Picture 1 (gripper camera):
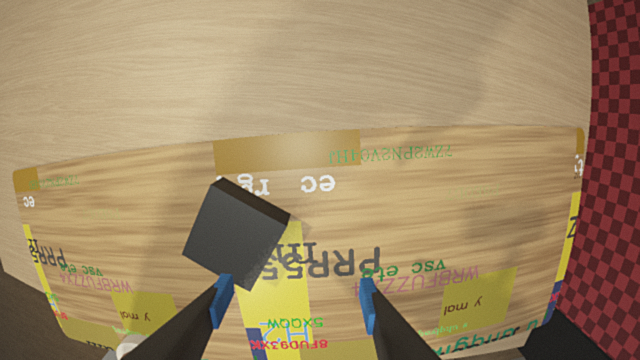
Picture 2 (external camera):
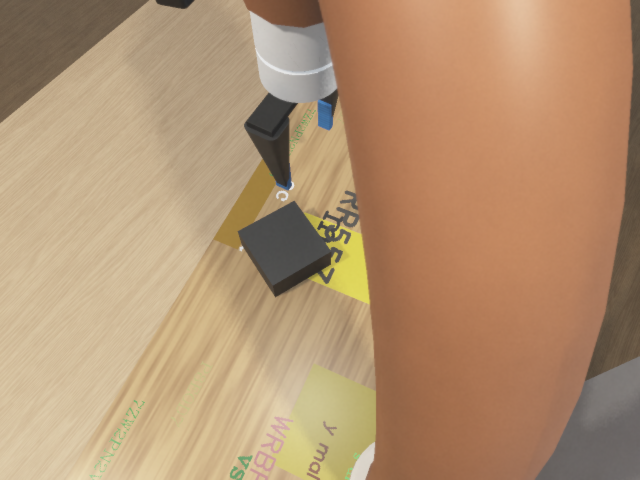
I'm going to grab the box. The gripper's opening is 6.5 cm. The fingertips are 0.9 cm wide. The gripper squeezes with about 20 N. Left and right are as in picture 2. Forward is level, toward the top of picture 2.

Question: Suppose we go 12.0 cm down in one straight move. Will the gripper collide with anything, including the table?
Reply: Yes.
